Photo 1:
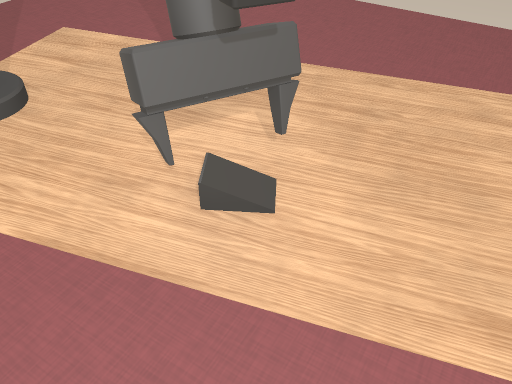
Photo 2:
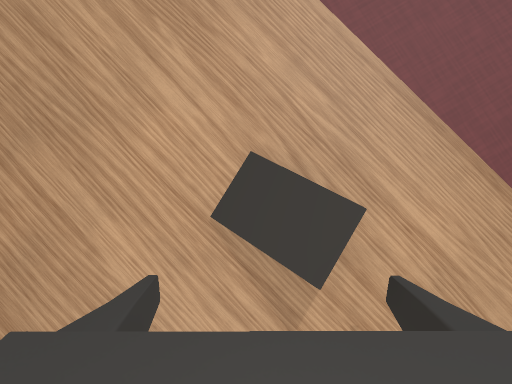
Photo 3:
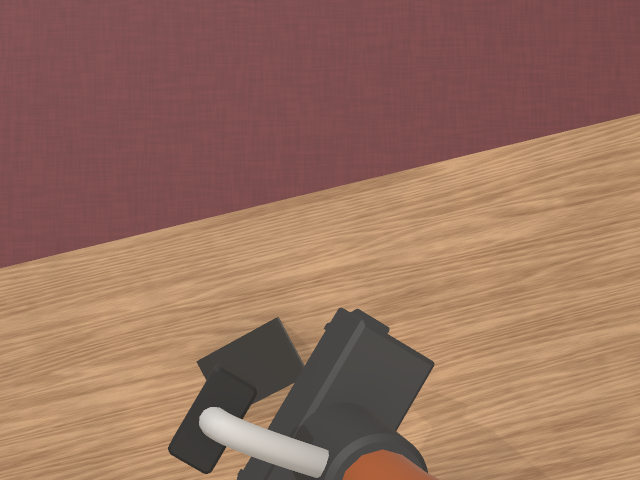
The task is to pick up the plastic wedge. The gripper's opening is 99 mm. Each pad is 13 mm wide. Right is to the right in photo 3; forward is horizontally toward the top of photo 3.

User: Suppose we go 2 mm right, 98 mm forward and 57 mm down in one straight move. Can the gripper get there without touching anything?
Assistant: No
